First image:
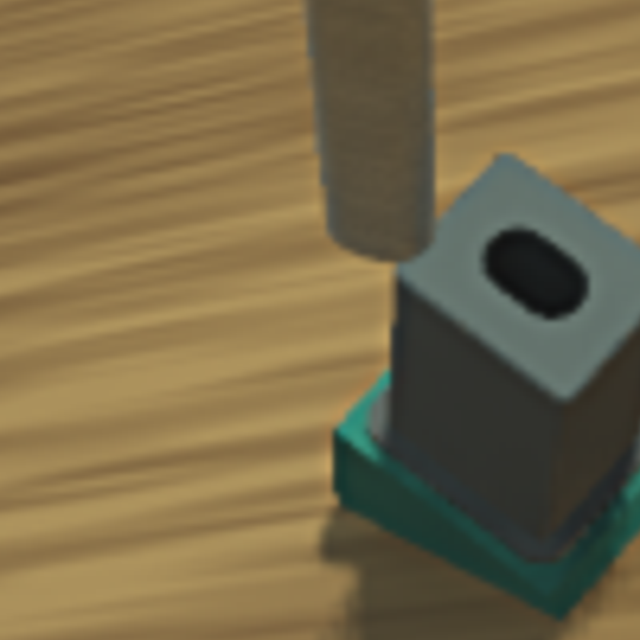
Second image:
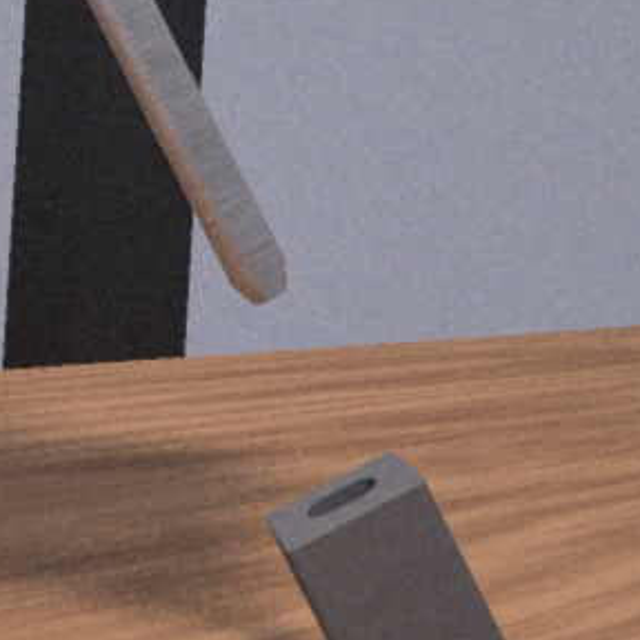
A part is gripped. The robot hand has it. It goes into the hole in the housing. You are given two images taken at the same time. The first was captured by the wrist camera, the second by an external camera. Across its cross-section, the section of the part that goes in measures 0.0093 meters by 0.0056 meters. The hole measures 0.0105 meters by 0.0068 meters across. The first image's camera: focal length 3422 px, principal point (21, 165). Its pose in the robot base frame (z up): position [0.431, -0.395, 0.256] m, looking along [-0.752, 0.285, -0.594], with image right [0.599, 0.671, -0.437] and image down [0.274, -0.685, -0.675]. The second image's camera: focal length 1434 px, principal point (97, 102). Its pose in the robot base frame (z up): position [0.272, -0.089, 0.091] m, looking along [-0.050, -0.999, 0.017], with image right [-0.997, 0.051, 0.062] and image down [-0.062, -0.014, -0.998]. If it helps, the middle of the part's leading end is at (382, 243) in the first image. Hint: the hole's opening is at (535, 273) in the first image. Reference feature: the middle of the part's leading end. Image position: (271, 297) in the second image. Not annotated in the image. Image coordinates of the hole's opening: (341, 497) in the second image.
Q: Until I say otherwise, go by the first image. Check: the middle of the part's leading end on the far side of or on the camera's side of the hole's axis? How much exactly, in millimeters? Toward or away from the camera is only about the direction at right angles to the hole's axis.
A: camera's side, 10 mm
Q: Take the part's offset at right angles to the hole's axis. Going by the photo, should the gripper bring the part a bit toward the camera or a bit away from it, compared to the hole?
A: A bit away from the camera, 10 mm.
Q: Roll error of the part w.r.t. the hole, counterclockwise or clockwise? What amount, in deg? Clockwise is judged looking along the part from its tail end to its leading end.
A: counterclockwise, 27°
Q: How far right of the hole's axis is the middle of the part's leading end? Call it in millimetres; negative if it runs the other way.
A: -13
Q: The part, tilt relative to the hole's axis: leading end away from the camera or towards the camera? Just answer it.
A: away
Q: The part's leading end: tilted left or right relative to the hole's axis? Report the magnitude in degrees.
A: right, 2°
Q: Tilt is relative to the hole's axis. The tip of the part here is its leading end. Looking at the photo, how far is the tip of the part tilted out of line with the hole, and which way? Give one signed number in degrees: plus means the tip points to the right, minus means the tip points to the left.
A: 2°
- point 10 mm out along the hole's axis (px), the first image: (541, 225)
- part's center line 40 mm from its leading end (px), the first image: (369, 33)
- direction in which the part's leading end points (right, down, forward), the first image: [0.12, 0.40, 0.91]
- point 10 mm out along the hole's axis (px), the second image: (308, 431)
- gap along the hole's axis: 25 mm
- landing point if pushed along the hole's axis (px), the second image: (348, 452)
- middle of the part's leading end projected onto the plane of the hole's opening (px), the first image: (377, 362)
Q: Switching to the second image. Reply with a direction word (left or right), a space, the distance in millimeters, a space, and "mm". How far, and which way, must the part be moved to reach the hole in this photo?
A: left 4 mm
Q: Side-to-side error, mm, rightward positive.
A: 4 mm
